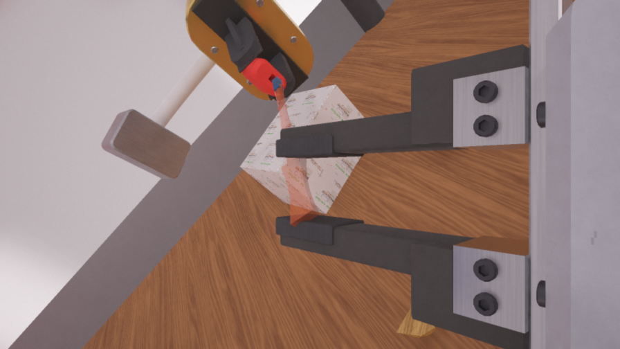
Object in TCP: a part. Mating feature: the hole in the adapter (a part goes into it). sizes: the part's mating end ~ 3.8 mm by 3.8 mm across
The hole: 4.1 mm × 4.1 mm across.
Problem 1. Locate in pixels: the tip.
[276, 80]
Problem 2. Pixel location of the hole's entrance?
[272, 78]
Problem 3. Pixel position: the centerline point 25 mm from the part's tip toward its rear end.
[282, 106]
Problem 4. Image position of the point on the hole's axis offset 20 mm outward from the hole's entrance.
[290, 82]
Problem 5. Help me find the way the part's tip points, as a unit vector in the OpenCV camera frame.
[-0.16, -0.71, 0.69]
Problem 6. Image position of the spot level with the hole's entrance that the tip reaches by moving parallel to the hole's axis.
[267, 78]
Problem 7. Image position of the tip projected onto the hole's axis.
[281, 80]
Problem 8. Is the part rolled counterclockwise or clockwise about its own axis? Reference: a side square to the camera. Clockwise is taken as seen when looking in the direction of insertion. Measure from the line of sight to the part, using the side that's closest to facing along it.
Counterclockwise
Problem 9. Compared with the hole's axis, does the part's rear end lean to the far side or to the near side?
Near side
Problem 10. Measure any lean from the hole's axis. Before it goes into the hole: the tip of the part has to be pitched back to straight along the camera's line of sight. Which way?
Toward the lens
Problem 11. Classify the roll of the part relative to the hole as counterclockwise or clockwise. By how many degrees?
Can't tell exactly from this view: probably between 31° clockwise and 9° counterclockwise. I'd look again from closer, or from another side.
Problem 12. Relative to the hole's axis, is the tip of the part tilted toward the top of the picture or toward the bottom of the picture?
Up
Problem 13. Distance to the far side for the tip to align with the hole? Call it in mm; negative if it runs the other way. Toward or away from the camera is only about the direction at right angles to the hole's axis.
3.3
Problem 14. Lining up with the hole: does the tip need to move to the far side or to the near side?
Far side
